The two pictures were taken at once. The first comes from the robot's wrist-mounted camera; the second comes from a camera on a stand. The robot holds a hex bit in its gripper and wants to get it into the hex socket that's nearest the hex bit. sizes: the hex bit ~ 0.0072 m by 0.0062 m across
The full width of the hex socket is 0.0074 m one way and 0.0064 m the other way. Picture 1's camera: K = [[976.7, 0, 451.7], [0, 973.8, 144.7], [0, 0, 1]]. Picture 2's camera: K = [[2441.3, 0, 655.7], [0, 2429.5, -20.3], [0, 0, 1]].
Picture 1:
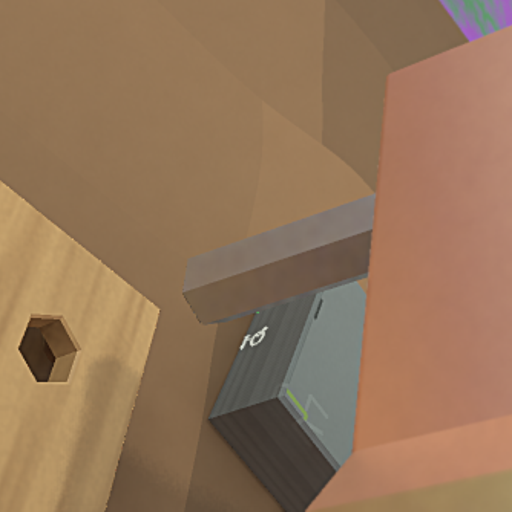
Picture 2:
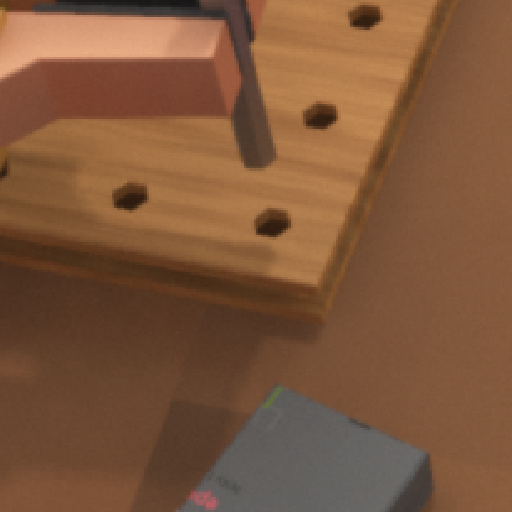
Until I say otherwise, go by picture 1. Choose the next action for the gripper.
Twist the hex bit 7° clockwise, as seen from its rear end. Then push it straight in.
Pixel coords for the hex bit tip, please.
(203, 291)
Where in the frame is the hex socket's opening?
(51, 349)
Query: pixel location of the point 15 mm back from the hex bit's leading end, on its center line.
(341, 246)
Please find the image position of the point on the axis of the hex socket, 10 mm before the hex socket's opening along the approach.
(128, 320)
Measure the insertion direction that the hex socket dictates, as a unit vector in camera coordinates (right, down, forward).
[-0.88, 0.35, 0.34]
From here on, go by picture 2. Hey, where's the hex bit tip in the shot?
(258, 157)
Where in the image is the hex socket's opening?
(271, 222)
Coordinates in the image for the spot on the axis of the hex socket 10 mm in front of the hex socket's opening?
(264, 188)
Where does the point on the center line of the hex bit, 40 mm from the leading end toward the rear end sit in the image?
(221, 9)
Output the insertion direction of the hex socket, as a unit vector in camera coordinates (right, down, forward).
[0.02, 0.70, 0.71]
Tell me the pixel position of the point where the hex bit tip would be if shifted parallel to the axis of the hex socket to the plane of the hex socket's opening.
(272, 222)
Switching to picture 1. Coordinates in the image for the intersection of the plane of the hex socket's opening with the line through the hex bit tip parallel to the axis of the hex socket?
(51, 348)
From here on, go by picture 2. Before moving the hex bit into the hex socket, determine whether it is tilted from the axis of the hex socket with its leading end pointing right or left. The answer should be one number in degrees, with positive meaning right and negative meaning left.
2
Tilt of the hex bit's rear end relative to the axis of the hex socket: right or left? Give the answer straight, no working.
Left
